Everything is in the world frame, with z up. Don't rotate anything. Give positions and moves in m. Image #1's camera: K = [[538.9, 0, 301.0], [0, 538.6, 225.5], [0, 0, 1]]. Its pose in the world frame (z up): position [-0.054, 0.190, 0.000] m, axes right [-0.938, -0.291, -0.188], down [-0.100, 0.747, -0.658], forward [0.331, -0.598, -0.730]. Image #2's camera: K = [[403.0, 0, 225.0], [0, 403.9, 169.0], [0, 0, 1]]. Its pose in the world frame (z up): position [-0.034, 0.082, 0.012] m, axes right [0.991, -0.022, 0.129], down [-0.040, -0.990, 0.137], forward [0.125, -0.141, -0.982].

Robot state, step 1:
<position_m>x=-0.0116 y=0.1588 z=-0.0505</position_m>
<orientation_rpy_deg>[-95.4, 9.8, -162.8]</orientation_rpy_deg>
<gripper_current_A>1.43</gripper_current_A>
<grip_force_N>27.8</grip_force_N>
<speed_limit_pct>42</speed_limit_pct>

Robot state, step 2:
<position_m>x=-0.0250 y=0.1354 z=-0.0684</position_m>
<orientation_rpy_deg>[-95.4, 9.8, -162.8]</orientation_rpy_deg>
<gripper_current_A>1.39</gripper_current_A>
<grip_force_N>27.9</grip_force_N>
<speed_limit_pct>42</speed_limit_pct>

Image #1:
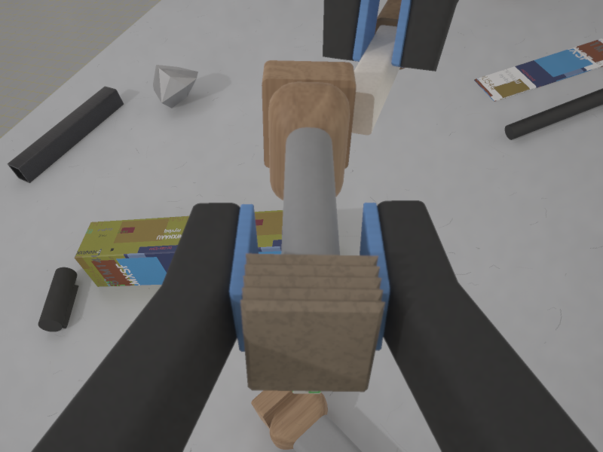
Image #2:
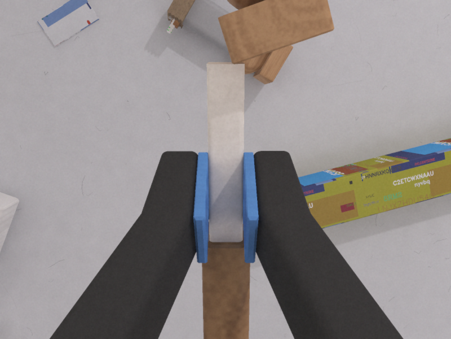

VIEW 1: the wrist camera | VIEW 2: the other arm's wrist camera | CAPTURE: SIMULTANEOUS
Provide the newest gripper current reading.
1.39 A

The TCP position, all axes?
x=-0.0250 y=0.1354 z=-0.0684

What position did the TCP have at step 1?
x=-0.0116 y=0.1588 z=-0.0505
